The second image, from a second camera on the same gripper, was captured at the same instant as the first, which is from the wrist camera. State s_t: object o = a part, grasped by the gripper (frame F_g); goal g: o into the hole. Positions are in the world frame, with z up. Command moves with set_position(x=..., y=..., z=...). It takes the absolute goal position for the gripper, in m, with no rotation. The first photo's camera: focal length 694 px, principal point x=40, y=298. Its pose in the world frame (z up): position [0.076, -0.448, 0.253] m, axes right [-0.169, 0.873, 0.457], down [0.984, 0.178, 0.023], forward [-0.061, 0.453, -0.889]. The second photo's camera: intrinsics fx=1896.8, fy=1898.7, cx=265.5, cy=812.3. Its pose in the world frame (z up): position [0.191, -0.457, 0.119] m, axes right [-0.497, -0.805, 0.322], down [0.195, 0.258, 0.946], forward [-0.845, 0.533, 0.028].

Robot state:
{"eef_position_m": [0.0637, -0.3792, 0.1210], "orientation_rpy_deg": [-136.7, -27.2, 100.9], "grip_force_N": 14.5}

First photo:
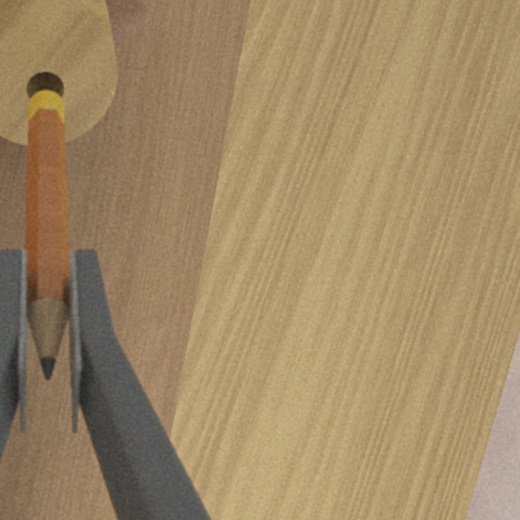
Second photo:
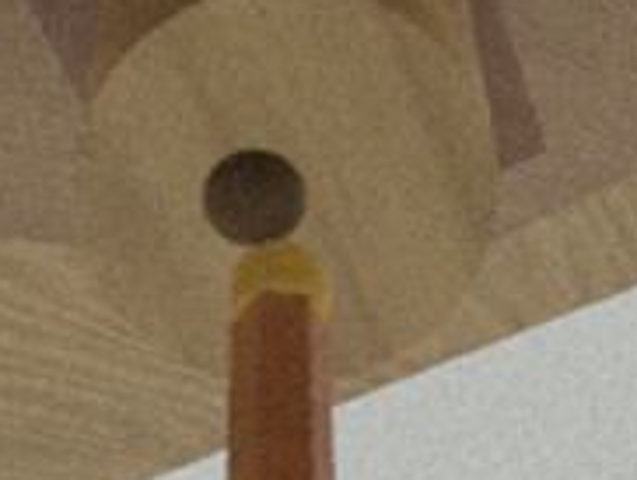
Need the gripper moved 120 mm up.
set_position(x=0.0637, y=-0.3792, z=0.2410)
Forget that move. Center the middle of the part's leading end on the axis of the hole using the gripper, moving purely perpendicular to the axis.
set_position(x=0.0658, y=-0.3779, z=0.1189)
